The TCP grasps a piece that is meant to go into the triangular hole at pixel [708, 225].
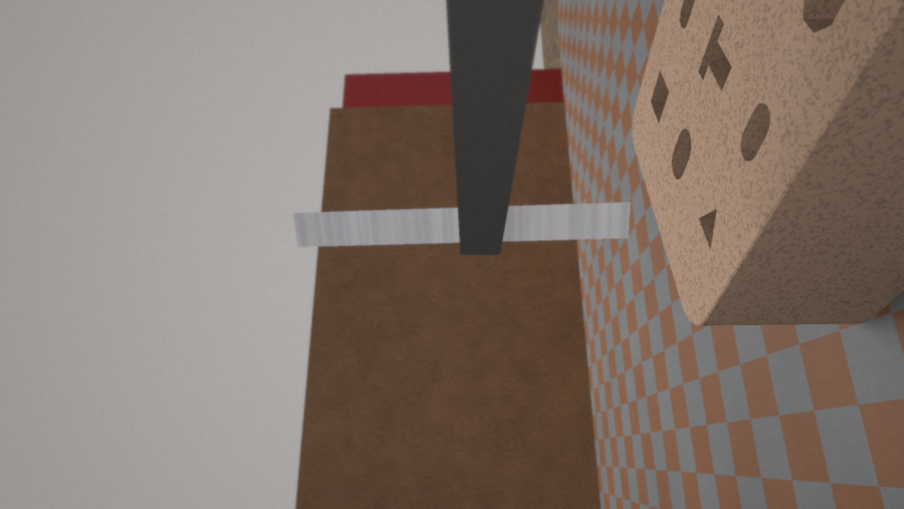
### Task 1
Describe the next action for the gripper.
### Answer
Swing the piece's rear end 3° toward the camera, pivoting on its tip. Shift the piece 2 mm down in the image and 9 mm away from the camera. Then slide it straight in.
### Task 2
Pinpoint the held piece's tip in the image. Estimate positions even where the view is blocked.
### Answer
(627, 217)
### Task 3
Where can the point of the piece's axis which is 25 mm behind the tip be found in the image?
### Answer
(511, 220)
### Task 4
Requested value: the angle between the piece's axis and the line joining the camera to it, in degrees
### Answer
77
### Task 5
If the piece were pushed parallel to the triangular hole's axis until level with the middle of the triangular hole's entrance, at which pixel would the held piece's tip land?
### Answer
(727, 215)
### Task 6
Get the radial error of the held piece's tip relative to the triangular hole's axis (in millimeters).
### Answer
10
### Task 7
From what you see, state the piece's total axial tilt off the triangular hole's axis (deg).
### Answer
3
